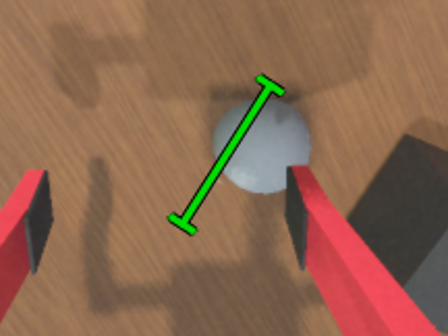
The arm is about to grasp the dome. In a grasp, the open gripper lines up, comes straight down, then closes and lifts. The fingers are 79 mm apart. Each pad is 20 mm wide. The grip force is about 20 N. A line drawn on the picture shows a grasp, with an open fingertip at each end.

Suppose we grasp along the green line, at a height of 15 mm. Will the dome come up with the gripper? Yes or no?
No
